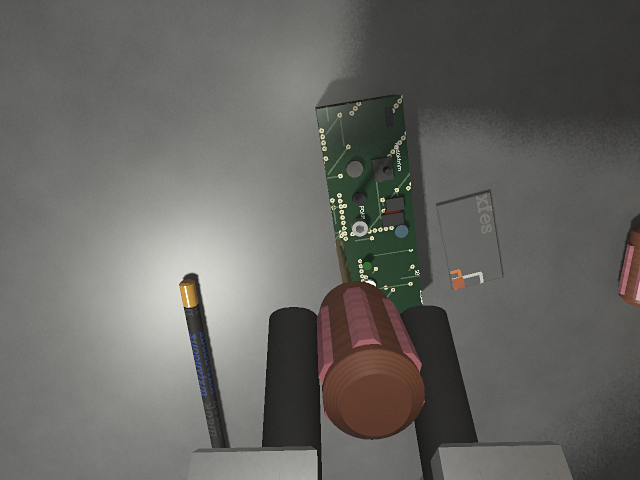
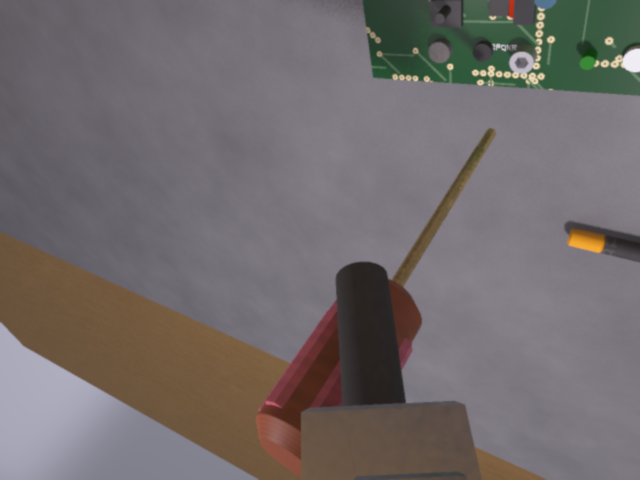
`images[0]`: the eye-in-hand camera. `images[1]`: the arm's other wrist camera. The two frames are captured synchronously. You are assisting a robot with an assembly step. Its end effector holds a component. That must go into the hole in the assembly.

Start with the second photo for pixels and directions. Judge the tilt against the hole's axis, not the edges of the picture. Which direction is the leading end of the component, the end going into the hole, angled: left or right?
right
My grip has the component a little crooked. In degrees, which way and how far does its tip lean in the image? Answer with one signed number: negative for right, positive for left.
-3.3°
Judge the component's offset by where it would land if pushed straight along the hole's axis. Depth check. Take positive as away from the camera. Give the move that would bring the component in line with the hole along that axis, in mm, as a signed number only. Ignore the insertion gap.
-10.8
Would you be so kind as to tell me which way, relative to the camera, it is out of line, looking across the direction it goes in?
Away from the camera
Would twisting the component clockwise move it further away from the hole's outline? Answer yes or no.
Yes
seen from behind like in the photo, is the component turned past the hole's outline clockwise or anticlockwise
clockwise
